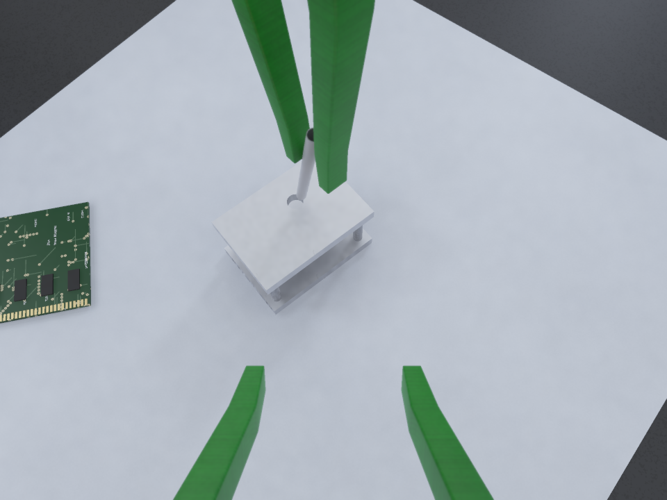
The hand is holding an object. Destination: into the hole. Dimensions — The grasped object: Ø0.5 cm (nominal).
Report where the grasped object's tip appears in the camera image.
(301, 194)
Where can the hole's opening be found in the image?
(295, 201)
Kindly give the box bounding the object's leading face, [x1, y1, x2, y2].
[296, 189, 306, 200]
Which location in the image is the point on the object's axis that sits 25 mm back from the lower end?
(303, 182)
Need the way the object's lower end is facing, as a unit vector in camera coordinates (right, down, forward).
[-0.10, 0.12, 0.99]
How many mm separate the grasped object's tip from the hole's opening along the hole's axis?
7 mm
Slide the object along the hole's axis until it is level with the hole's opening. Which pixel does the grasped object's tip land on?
(302, 202)
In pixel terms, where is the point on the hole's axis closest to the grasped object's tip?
(293, 194)
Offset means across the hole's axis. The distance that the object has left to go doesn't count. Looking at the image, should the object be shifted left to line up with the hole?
Yes
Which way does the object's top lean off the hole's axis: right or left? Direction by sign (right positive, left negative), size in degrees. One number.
+4
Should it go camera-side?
No.
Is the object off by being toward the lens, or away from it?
Toward the lens, 1 mm.
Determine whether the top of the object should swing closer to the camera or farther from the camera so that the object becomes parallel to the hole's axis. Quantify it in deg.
19 degrees farther
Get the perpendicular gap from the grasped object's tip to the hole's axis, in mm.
4
